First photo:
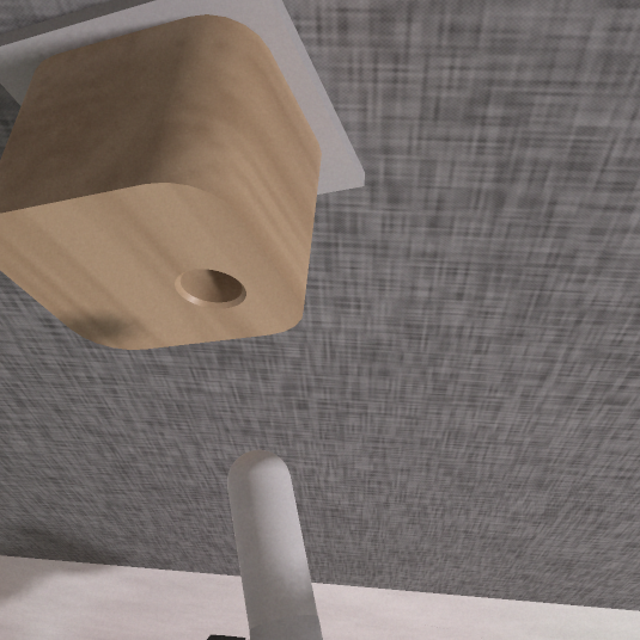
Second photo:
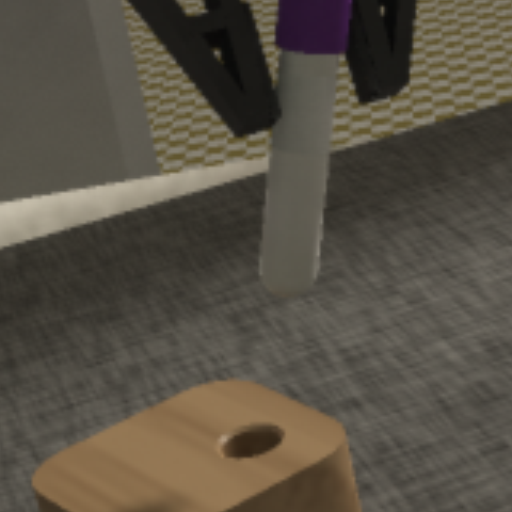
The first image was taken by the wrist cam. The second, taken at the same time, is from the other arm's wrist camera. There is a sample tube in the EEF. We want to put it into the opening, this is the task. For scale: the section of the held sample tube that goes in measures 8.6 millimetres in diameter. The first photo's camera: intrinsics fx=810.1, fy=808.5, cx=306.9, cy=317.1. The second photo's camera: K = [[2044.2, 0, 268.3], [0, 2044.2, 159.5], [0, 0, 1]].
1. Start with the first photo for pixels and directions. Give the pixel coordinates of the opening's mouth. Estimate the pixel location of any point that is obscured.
(210, 289)
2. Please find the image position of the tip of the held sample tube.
(253, 453)
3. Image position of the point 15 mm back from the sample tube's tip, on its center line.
(272, 560)
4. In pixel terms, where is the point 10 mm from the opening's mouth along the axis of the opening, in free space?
(199, 348)
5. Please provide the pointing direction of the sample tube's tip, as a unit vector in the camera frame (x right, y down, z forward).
[-0.20, -0.84, 0.51]
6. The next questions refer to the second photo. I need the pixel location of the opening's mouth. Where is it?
(250, 440)
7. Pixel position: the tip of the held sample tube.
(285, 295)
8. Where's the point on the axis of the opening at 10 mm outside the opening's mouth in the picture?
(237, 382)
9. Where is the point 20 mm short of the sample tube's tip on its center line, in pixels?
(298, 166)
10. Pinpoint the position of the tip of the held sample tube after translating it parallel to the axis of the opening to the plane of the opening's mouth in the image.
(314, 434)
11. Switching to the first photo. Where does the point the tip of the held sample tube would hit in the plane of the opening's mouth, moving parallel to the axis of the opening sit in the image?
(273, 309)
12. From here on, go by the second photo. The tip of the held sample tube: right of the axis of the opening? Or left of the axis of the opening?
right
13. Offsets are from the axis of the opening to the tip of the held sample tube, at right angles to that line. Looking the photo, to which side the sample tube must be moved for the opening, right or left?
Left
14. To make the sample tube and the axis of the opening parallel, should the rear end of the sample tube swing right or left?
left
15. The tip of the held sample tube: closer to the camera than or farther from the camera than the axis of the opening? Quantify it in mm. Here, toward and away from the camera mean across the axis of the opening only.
2.6 mm closer
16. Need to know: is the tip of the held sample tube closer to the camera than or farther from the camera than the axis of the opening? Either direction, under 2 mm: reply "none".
closer
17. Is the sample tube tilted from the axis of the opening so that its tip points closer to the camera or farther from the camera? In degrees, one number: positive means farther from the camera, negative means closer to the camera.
-3
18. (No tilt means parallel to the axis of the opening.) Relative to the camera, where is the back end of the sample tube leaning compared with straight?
Away from the camera
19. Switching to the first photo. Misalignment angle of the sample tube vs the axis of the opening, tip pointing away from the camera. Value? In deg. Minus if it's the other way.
3
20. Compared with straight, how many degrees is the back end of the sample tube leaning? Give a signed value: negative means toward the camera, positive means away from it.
-3°
